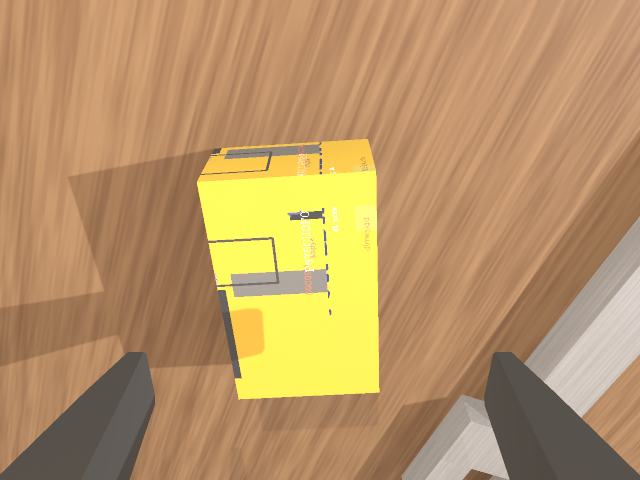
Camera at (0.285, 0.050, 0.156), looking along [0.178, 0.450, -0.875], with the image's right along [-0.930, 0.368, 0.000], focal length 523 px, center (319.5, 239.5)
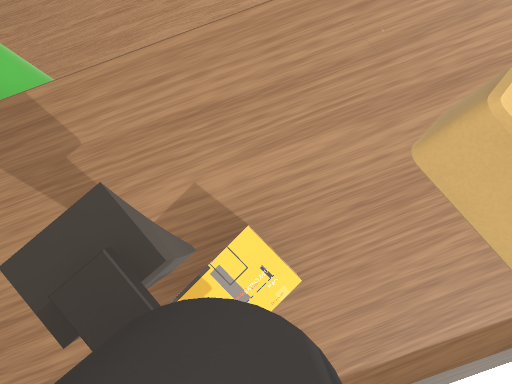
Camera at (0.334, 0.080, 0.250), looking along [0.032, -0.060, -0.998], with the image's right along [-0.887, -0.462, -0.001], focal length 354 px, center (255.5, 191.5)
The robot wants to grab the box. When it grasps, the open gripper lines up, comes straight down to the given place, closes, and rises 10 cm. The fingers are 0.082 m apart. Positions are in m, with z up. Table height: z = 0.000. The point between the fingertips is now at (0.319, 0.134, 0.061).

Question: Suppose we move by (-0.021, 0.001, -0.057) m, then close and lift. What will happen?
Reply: A finger hits the box on the way in.

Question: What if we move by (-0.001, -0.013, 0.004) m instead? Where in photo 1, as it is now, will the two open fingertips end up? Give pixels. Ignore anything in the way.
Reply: (121, 346) and (485, 347)

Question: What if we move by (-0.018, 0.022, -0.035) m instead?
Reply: (267, 328) and (528, 328)

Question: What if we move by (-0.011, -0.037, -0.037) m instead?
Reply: (157, 171) and (460, 171)

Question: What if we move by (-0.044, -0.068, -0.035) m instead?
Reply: (210, 7) and (568, 7)
